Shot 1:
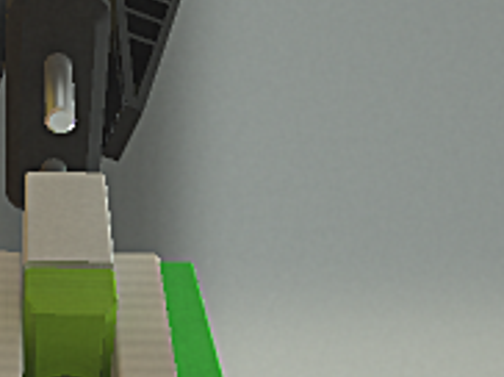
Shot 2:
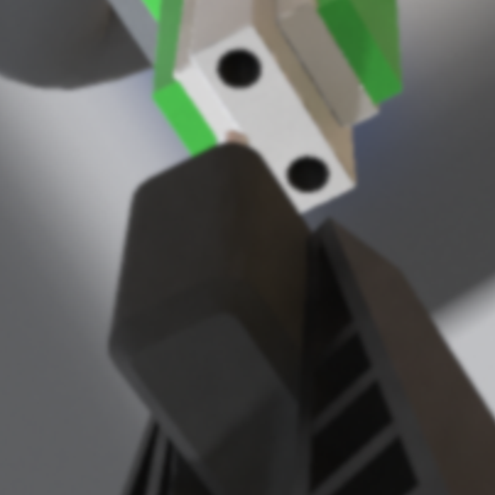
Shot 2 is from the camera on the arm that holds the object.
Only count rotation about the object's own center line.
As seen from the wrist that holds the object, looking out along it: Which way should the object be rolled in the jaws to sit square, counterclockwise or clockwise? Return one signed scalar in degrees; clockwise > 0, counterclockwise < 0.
-20
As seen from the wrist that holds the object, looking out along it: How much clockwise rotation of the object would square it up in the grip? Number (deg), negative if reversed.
-20
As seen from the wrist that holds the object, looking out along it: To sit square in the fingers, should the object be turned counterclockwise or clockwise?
Counterclockwise
